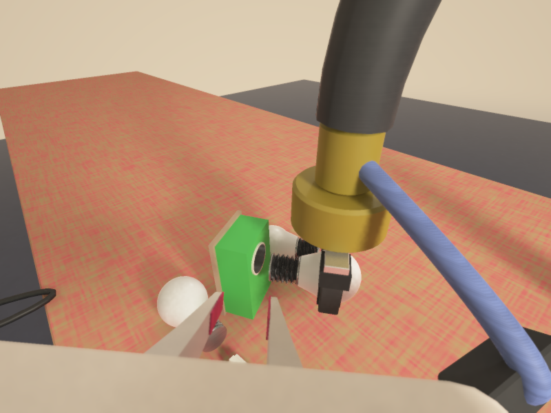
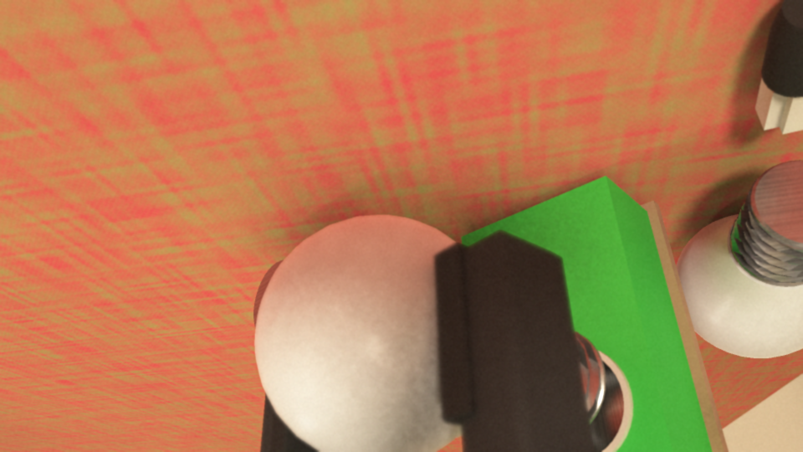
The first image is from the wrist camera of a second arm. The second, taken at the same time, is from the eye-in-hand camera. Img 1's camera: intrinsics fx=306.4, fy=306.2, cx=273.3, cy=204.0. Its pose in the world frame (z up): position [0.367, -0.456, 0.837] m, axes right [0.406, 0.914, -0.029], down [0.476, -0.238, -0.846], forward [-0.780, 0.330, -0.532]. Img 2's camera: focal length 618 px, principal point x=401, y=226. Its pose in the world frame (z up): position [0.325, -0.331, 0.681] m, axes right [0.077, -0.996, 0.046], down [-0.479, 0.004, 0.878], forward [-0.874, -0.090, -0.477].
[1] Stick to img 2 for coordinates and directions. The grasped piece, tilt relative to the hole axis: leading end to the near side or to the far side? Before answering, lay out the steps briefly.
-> Leading end at x=562, y=382
50 mm back along its center line: x=399, y=341
If it were straight, that would be at x=430, y=339
The difference has a component of 31.6 px to the far side
At about 3.86 px/mm, that's 31.6 / 3.86 = 8.2 mm
Its rear end leans asin(8.2 / 50) = 9° that way, so its leading end points to the near side
So: near side
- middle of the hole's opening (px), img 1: x=259, y=258
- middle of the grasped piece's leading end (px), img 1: x=270, y=266
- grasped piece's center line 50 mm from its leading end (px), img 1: x=327, y=274
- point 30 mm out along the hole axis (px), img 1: x=291, y=265
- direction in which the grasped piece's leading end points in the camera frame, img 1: [-0.98, -0.10, 0.15]
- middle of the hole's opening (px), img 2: x=572, y=403
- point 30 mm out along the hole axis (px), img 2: x=507, y=385
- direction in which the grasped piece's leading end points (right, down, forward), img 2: [0.78, 0.30, 0.55]
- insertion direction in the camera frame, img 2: [0.67, 0.33, 0.67]
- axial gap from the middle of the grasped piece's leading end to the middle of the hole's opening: 12.2 mm
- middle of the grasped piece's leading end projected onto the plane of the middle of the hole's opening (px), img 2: x=586, y=390
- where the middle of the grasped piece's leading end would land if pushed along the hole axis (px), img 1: x=257, y=263
